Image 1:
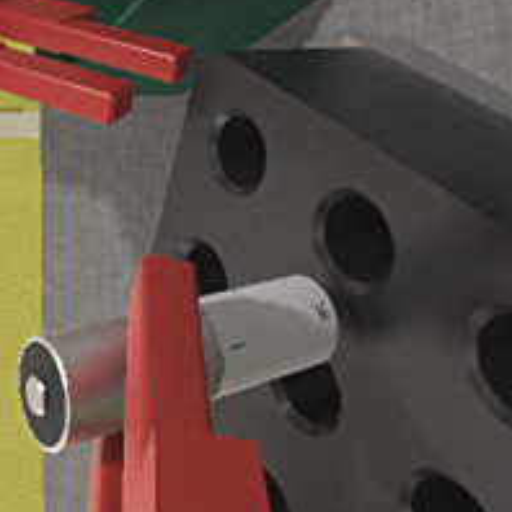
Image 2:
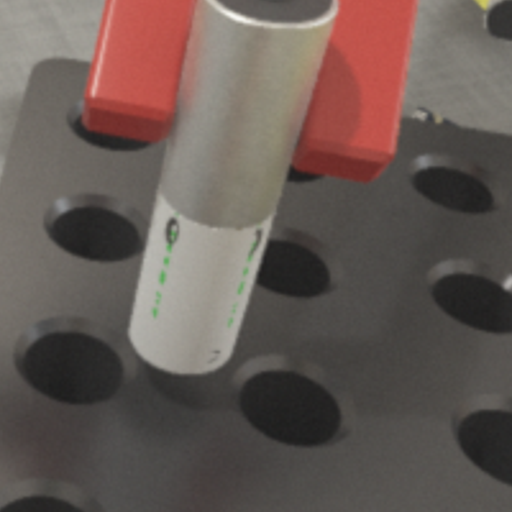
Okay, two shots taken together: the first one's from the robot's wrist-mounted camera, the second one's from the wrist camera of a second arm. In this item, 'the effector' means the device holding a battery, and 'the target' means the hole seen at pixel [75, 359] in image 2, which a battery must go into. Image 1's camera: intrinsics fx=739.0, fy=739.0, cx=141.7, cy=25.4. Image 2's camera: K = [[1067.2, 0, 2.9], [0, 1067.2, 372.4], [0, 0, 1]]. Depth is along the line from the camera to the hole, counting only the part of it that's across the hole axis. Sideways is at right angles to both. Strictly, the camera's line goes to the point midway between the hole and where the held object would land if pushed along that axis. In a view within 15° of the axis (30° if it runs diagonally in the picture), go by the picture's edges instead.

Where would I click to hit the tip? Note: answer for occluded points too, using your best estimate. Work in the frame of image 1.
(306, 318)
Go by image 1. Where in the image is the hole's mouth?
(351, 240)
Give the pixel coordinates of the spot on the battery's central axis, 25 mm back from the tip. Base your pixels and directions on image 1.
(220, 342)
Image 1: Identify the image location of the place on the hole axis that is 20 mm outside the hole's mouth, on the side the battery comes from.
(287, 257)
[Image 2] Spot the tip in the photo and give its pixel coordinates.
(180, 337)
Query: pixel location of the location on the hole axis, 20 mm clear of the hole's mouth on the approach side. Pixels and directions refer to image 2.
(92, 276)
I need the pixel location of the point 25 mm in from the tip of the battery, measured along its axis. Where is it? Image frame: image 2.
(209, 227)
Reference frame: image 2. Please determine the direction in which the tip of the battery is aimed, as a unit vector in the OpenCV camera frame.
[-0.06, 0.68, 0.73]
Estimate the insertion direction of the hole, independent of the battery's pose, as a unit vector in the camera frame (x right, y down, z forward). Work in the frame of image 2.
[-0.10, 0.69, 0.72]
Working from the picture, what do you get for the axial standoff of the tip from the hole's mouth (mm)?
8.8
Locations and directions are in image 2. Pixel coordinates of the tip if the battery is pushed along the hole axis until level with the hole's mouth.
(170, 372)
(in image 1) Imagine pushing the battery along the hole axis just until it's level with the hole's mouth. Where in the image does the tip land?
(332, 309)
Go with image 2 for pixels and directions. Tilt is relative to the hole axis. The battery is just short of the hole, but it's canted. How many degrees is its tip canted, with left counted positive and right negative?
-2°
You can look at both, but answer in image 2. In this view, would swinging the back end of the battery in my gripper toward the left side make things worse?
Yes
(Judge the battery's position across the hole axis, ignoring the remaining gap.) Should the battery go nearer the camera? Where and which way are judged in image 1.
Yes
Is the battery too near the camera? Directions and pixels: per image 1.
No
